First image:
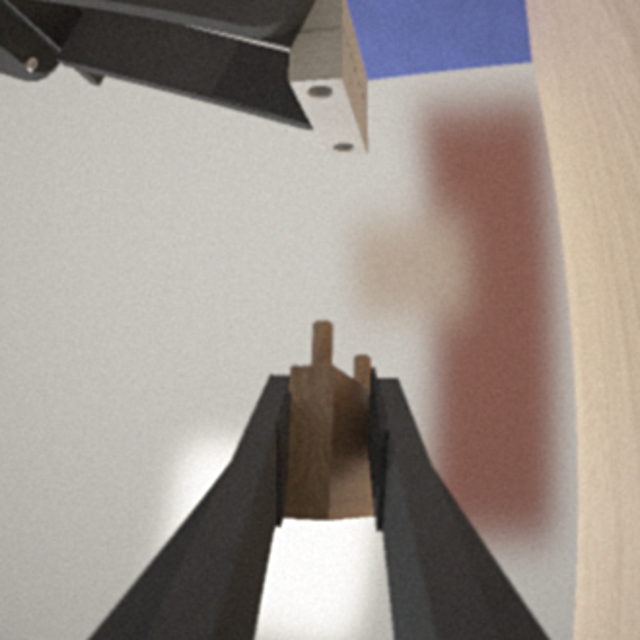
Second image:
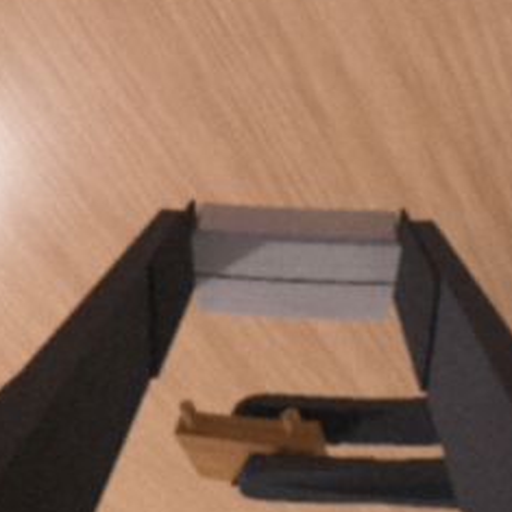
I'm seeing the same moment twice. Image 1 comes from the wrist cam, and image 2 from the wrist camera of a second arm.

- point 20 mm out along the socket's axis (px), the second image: x=290, y=354
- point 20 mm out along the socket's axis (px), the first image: x=332, y=204
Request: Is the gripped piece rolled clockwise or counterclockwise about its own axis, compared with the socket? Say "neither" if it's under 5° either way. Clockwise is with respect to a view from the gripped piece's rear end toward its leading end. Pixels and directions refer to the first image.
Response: counterclockwise
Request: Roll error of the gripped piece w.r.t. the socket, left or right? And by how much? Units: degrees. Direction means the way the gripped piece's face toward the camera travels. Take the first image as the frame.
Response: left, 8°
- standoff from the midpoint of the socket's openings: 48.9 mm
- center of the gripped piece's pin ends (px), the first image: x=344, y=340
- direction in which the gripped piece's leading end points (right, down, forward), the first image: [0.04, -0.89, 0.45]
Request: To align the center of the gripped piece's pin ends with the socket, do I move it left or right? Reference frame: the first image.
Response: left
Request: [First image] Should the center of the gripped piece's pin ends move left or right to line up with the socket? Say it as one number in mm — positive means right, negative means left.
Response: -3.1
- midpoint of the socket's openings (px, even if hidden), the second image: x=293, y=300
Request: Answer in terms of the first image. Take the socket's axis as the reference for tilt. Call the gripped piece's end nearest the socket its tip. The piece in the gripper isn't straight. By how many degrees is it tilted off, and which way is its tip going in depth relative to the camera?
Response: 12°, tip away from the camera
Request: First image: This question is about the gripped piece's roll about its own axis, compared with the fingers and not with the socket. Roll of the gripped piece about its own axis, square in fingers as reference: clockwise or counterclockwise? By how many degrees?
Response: counterclockwise, 19°
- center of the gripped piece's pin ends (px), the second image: x=236, y=410
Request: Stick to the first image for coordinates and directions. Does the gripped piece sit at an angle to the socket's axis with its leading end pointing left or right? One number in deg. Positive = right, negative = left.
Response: 1
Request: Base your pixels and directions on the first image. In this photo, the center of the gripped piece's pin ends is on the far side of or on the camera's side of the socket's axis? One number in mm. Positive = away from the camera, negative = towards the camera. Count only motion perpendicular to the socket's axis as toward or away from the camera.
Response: 13.8
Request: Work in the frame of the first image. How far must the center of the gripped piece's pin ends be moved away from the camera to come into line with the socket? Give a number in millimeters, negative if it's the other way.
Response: -13.8
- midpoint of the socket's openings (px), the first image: x=333, y=122
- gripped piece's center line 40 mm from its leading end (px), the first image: x=339, y=512
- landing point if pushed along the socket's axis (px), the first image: x=346, y=145
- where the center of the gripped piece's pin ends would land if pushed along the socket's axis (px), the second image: x=231, y=294
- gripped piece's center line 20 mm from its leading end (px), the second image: x=251, y=444
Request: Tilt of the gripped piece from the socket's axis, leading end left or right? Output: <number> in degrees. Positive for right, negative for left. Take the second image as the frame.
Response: -12
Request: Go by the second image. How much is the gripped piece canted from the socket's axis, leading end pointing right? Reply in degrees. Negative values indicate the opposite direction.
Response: -12
